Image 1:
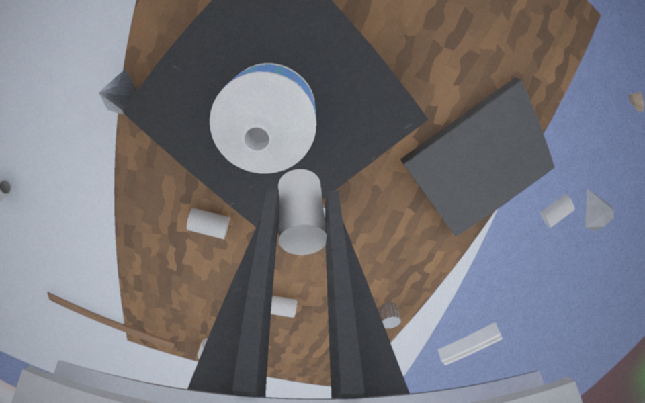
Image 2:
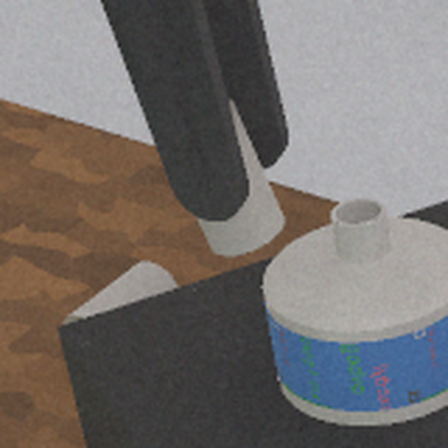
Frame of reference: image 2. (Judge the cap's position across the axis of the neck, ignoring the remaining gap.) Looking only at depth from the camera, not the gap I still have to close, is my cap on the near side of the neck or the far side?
It's on the near side.
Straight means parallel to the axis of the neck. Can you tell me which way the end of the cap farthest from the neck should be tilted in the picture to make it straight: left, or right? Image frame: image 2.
Right
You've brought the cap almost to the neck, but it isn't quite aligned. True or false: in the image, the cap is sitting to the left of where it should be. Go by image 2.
True
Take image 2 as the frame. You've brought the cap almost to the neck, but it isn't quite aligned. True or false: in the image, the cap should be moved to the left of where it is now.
False
